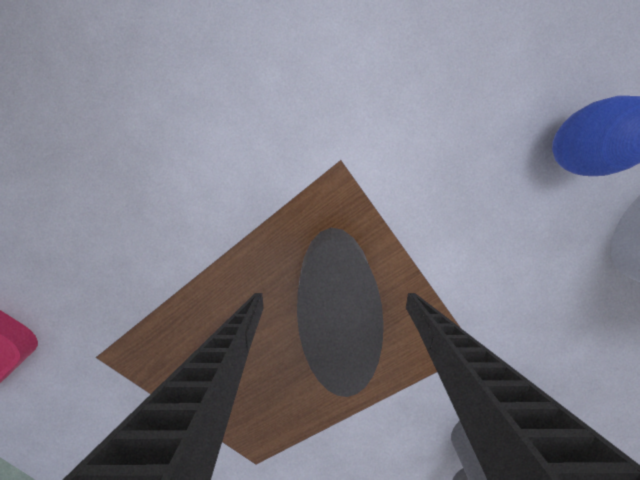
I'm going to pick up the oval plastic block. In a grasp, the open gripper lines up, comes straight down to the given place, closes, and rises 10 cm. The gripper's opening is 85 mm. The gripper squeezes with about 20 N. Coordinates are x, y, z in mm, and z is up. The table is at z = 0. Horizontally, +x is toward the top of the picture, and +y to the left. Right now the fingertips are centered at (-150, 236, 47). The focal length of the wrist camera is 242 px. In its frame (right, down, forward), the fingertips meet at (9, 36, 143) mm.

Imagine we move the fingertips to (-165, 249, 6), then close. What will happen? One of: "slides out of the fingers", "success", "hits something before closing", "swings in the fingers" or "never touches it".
hits something before closing

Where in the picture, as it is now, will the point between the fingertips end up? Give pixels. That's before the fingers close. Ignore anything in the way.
(315, 285)
